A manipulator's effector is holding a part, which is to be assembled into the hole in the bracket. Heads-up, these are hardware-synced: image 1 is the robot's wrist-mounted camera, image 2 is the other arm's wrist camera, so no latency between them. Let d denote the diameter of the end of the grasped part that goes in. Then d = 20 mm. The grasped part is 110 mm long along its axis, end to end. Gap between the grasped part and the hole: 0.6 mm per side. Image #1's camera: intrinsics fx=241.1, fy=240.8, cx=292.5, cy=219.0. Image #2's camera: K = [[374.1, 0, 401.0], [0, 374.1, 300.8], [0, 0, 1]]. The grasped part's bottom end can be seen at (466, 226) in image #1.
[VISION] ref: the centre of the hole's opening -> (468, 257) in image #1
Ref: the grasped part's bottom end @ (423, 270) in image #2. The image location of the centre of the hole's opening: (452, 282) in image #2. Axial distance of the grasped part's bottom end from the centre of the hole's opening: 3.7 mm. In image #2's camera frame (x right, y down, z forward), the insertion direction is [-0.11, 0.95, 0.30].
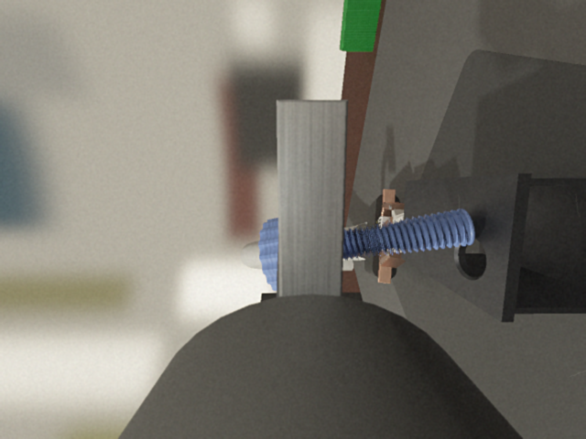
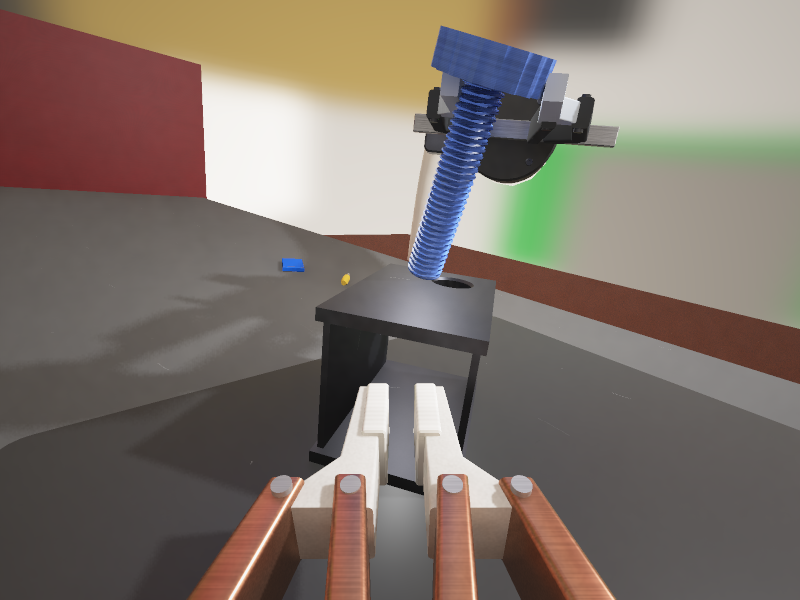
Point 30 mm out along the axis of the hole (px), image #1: (413, 257)
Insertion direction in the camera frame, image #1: [1.00, -0.01, 0.00]
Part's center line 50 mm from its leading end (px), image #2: (451, 187)
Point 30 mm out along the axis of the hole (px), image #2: (460, 228)
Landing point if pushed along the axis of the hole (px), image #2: (423, 276)
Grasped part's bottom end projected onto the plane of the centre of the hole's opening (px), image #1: (473, 226)

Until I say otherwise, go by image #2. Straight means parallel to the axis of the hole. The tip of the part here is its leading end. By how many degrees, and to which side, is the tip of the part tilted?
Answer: 9.9° to the left

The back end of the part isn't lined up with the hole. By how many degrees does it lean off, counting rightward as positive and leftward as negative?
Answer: +9.9°

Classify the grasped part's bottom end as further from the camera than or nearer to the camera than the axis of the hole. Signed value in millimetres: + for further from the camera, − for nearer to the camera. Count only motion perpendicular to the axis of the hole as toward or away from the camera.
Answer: 3.8

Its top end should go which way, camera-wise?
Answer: Away from the camera.

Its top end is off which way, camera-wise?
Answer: Toward the camera.

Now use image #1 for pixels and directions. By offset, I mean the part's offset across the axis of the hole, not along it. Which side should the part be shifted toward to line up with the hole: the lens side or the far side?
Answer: the far side

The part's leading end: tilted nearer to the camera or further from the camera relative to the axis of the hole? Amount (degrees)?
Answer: Nearer, 19.3°

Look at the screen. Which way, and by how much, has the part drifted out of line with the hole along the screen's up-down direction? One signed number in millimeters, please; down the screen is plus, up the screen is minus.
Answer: -16.5 mm

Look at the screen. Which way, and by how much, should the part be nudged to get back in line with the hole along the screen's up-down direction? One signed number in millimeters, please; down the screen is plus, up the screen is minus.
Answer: +16.5 mm
